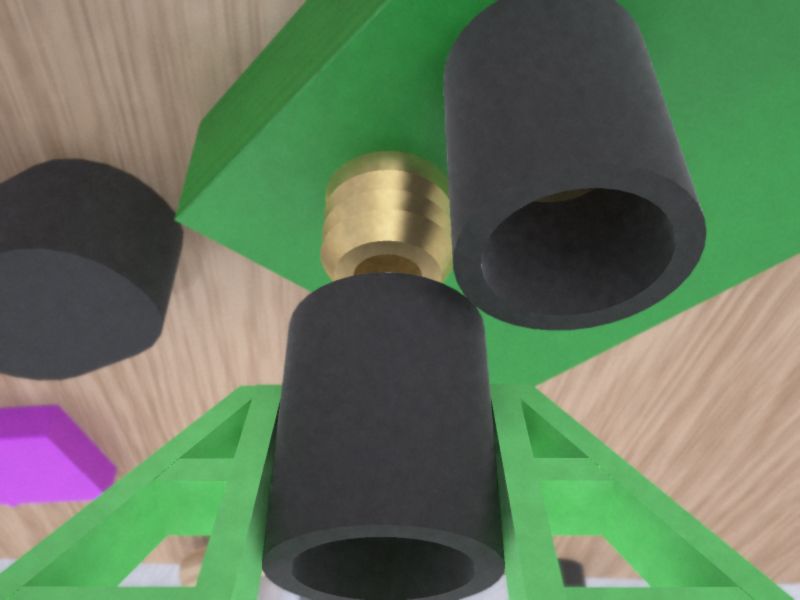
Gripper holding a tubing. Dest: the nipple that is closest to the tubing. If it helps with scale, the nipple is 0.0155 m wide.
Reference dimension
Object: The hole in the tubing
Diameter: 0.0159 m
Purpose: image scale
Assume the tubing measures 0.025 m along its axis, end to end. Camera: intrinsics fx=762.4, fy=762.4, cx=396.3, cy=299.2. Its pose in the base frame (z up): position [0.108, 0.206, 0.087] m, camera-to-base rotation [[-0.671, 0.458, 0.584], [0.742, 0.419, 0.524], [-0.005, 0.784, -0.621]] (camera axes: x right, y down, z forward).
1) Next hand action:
It's lined up and straight, so slide it straight on.

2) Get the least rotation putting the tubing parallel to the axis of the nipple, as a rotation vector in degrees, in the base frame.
[0, 0, 0]

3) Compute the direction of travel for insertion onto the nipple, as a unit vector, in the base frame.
[0.00, 0.00, -1.00]
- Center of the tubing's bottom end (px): [386, 333]
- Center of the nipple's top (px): [387, 277]
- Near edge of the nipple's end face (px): [388, 240]
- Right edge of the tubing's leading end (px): [484, 334]
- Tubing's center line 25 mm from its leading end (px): [383, 571]
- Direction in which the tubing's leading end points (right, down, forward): [0.00, -0.78, 0.62]

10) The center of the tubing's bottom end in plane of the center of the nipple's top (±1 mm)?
No
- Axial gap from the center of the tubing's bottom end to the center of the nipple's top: 0.0078 m
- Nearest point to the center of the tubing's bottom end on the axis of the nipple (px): [386, 333]
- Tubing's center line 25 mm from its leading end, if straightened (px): [383, 571]
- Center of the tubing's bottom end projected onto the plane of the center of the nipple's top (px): [387, 277]
